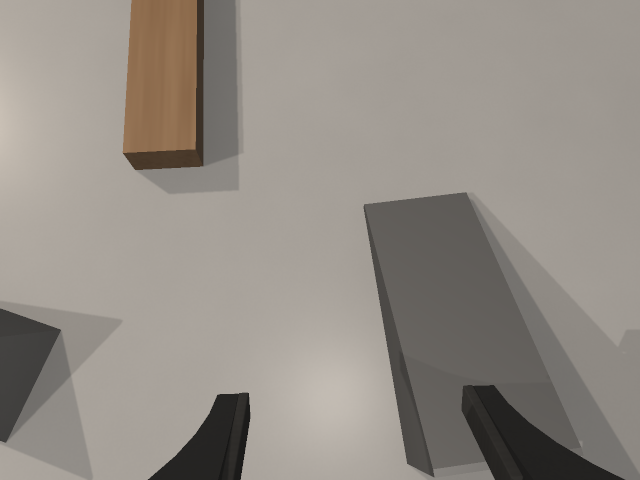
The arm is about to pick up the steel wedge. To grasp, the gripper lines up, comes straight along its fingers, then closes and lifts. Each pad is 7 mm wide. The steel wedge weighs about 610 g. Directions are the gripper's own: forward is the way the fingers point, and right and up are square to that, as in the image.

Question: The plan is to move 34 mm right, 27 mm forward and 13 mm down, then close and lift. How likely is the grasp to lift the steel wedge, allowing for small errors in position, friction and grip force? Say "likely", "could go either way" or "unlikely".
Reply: could go either way

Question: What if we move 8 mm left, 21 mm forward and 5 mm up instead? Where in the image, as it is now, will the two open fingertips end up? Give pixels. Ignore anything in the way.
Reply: (226, 341) and (409, 335)
